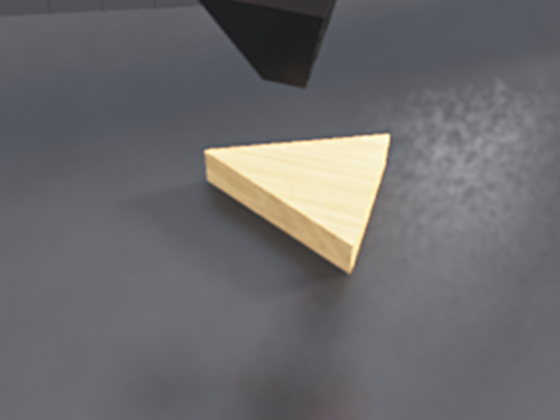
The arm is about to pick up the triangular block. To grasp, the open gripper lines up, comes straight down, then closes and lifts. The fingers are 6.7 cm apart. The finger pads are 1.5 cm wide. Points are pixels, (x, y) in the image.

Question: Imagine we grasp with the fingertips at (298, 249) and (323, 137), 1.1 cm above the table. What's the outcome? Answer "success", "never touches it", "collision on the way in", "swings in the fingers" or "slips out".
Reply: success
